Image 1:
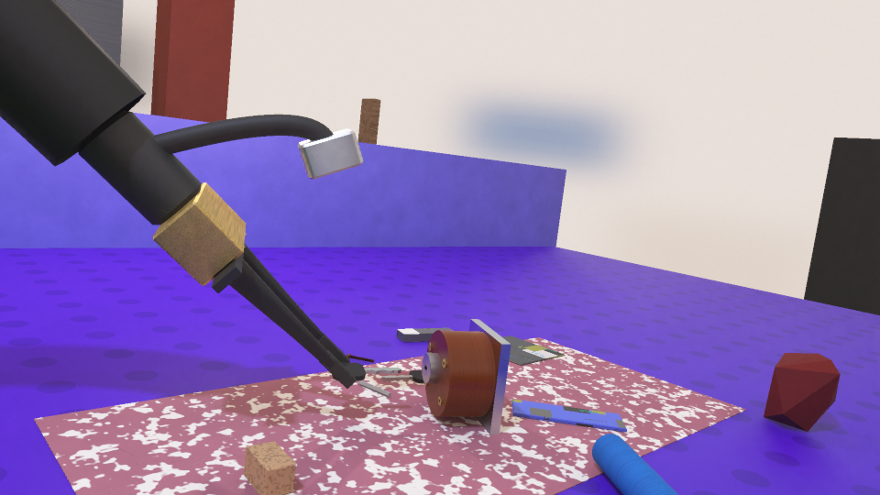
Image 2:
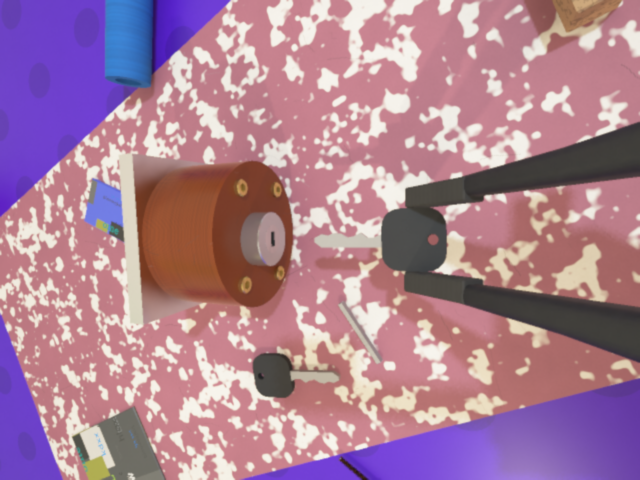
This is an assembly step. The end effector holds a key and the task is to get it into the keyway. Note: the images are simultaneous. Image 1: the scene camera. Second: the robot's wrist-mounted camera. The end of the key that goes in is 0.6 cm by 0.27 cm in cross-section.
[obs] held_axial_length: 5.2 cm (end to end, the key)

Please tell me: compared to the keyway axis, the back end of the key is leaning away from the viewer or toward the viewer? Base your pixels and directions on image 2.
away
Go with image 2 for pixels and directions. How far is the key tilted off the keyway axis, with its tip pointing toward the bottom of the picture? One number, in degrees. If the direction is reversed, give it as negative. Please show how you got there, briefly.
Tip at (315, 240)
50 mm back along its center line: (441, 239)
If it were straight, that would be at (441, 241)
The difference has a component of 2.0 px toward the top of the picture
At about 2.73 px/mm, that's 2.0 / 2.73 = 0.7 mm
Its back end leans asin(0.7 / 50) = 1° that way, so its tip points toward the bottom of the picture
So: +1
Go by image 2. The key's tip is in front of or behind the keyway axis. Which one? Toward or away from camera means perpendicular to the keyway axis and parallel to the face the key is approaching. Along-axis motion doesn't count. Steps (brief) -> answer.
Image 2: tip at (315, 240), keyway at (272, 239)
Image 1: tip at (400, 370), keyway at (425, 367)
Let g be the gap along the axis, d the offset away from image 2's camera, and s the offset downward in image 2
s ≈ 0.3 mm
In image 2 it looks 17.8 mm out along the axis: 0.86 g + 0.51 d = 17.8
In image 1 it looks 2.3 mm across the axis (down is positive): 0.91 d - 0.42 s = 2.3
Solving: g = 19.1 mm, d = 2.7 mm
So: behind
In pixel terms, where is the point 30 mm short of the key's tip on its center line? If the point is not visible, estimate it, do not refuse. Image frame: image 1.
(361, 371)
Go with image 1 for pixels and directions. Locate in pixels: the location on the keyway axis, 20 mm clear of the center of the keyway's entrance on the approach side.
(400, 367)
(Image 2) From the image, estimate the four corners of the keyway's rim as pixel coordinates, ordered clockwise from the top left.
(270, 231), (274, 231), (274, 246), (271, 246)
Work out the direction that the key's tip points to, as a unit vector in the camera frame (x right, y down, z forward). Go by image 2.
[-0.93, 0.01, 0.36]
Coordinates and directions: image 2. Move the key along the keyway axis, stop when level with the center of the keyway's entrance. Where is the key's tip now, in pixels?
(275, 239)
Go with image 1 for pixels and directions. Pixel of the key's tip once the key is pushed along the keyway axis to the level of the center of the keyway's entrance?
(425, 371)
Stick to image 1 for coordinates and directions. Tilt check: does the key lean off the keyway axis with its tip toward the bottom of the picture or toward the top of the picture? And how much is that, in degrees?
up, 2°
